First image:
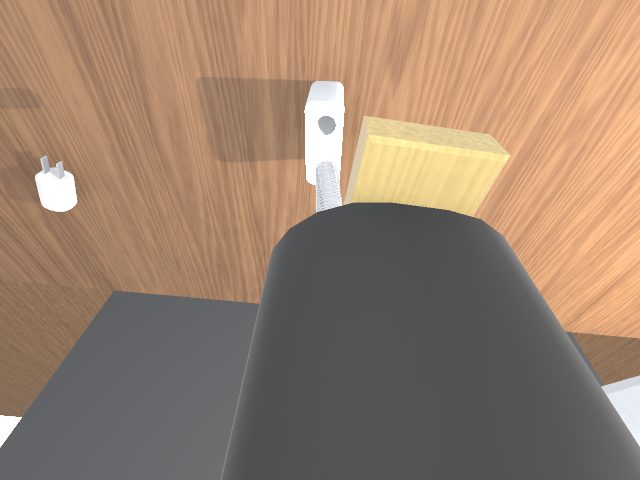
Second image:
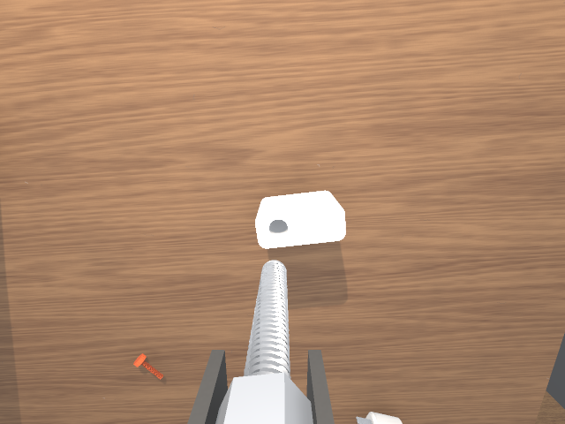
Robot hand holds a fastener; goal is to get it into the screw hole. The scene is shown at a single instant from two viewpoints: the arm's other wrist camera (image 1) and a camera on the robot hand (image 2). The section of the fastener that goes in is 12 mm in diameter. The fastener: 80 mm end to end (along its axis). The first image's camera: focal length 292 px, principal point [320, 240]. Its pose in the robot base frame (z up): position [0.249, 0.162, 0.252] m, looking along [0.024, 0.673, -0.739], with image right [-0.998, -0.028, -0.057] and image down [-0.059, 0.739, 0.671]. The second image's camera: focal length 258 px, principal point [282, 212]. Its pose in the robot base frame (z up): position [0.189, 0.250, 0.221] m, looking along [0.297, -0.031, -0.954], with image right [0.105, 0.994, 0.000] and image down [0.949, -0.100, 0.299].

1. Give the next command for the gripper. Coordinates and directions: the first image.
Swing the fastener's back end 4 degrees to the left, pivoting on its leading end. Move the fastener 2.8 mm to the left and 1.0 mm away from the viewer. Then slide it straight in.
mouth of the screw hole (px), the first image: [326, 125]
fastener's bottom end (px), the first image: [326, 169]
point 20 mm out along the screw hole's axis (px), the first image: [324, 137]
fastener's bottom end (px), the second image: [274, 271]
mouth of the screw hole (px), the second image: [278, 228]
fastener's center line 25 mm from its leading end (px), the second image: [272, 300]
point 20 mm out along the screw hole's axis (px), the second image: [277, 239]
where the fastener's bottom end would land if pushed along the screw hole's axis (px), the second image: [276, 224]
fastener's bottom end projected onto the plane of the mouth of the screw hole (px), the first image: [330, 124]
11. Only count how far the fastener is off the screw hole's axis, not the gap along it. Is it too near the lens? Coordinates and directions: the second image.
Yes
